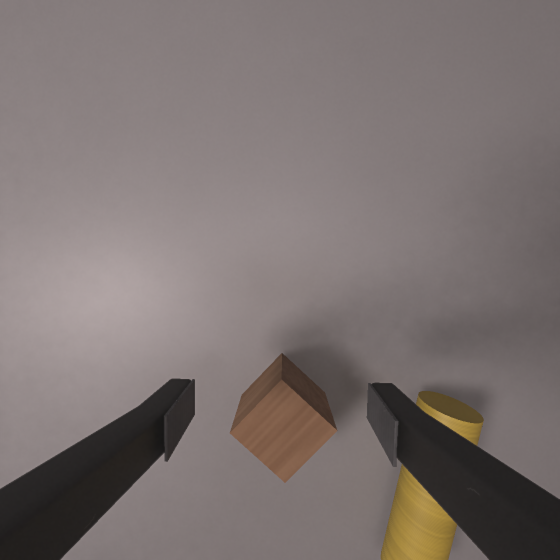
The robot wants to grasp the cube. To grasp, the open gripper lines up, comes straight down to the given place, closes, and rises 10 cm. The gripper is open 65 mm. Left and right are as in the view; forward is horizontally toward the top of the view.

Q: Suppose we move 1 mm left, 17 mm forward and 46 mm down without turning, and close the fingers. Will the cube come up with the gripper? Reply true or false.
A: false

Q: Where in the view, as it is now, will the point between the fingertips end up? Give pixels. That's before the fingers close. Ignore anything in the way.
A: (279, 324)

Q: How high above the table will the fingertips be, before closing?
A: 5 mm
